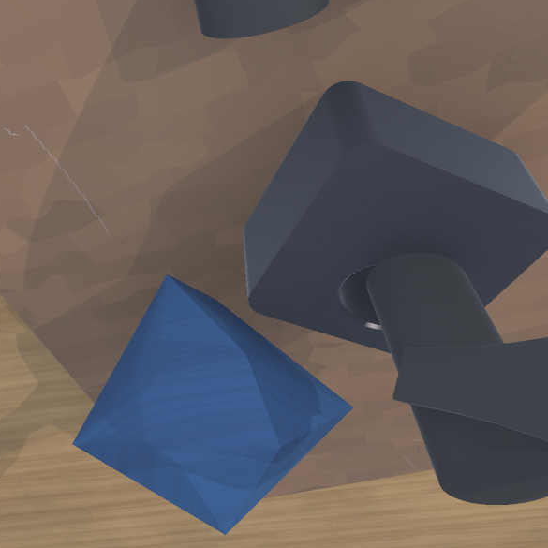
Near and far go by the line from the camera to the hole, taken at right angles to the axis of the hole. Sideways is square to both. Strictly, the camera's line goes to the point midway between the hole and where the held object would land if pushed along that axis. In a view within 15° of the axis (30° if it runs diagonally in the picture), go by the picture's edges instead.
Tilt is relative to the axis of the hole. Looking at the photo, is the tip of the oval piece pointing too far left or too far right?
It's pointing too far left.

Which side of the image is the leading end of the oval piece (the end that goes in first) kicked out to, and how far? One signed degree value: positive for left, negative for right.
3°

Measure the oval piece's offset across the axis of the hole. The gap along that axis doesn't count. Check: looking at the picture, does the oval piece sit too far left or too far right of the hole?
Too far right

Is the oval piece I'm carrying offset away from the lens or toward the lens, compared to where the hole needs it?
It's offset toward the lens.

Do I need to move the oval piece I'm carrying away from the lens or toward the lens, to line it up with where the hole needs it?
I need to move it away from the lens.

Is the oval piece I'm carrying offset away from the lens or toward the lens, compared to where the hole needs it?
It's offset toward the lens.
